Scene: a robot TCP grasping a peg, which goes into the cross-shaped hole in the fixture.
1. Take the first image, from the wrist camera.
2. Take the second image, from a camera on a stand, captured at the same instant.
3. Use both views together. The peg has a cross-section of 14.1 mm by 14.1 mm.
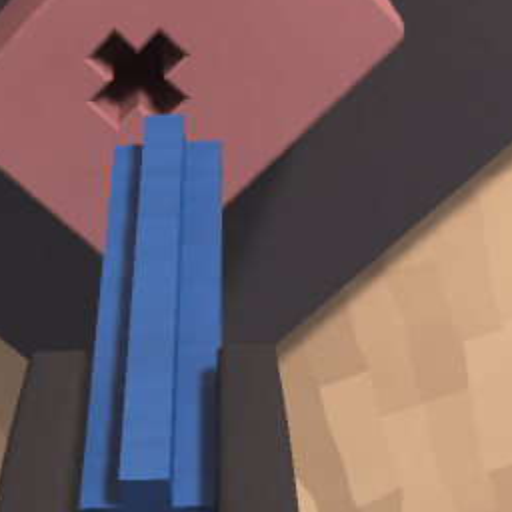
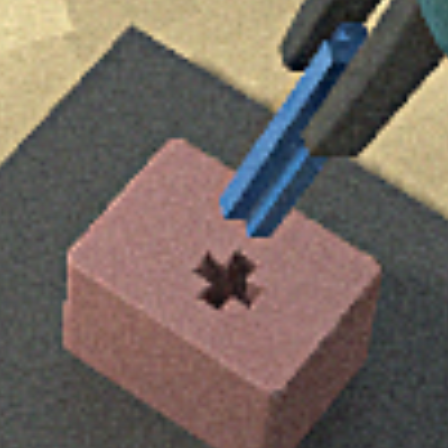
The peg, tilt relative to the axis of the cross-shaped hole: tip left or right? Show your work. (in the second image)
Tip at [251, 209]
20 mm back along its center line: [286, 159]
If it were straight, that would be at [258, 156]
The difference has a component of 28.7 px right
At about 4.89 px/mm, that's 28.7 / 4.89 = 5.9 mm
Its rear end leans asin(5.9 / 20) = 17° that way, so its tip points left
Final answer: Left
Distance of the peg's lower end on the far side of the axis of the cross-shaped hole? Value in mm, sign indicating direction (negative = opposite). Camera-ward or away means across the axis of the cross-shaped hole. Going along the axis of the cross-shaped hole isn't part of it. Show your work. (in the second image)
The second image: tip at [251, 209], cross-shaped hole at [229, 279]
The first image: tip at [168, 157], cross-shaped hole at [138, 79]
Let g be the gap along the axis, d the offset away from the second image's camera, and s the offset to the right in the second image
s ≈ 2.9 mm
In the second image it looks 15.3 mm out along the axis: 0.52 g + 0.85 d = 15.3
In the first image it looks 4.5 mm across the axis (right is positive): 0.98 d - 0.2 s = 4.5
Solving: g = 20.9 mm, d = 5.2 mm
Final answer: 5.2
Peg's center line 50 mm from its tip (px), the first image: [154, 446]
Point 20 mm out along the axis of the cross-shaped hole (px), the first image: [136, 126]
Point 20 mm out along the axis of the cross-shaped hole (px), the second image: [235, 230]
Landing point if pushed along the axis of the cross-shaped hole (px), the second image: [245, 261]
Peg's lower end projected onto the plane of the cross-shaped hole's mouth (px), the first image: [167, 106]
